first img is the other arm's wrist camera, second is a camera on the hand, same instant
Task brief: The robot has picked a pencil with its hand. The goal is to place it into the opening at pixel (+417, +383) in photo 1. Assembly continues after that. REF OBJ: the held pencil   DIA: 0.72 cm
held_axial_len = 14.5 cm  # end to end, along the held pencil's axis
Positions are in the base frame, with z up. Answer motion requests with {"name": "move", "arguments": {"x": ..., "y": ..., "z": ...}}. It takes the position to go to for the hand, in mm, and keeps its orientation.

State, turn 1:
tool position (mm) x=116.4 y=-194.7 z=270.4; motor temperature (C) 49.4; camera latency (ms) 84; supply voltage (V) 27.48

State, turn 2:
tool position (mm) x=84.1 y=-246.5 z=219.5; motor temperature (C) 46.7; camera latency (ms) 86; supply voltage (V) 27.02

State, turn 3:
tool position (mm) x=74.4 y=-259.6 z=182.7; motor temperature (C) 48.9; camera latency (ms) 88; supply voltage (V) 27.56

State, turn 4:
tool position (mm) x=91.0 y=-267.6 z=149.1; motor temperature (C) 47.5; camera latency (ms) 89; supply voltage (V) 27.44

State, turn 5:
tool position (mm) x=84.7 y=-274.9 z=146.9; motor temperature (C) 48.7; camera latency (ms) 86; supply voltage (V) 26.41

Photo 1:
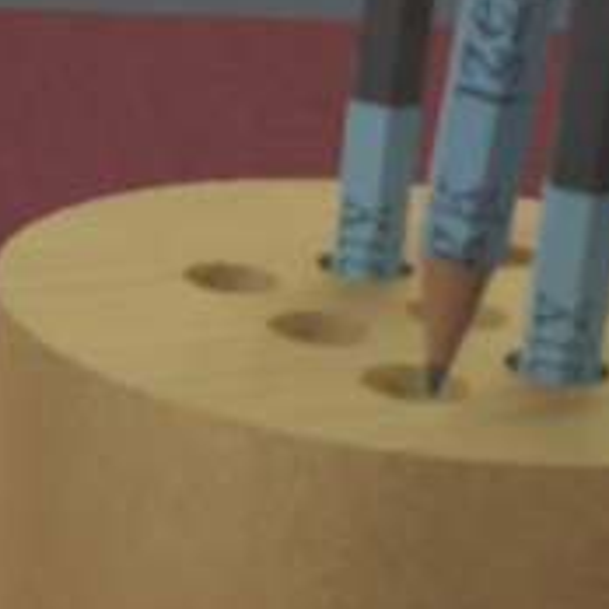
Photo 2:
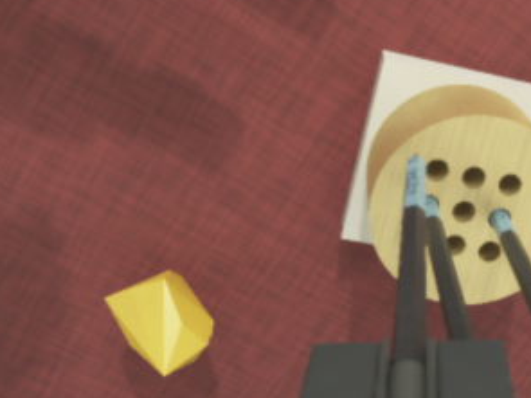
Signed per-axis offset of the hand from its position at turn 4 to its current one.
x=-6.3 y=-7.3 z=-2.2
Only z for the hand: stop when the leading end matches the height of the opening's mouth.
{"name": "move", "arguments": {"x": 84.7, "y": -274.9, "z": 143.8}}
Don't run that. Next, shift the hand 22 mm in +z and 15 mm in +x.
{"name": "move", "arguments": {"x": 99.7, "y": -274.9, "z": 168.9}}
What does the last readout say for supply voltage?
26.41 V
